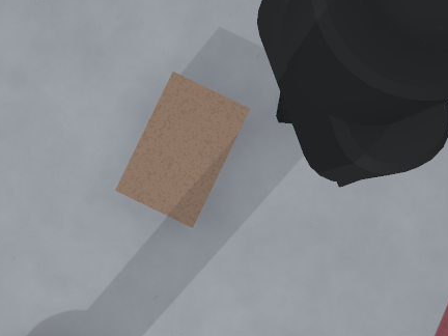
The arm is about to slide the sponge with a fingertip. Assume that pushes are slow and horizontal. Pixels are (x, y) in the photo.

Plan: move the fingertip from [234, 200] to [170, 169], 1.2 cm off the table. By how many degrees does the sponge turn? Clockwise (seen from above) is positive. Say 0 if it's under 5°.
32
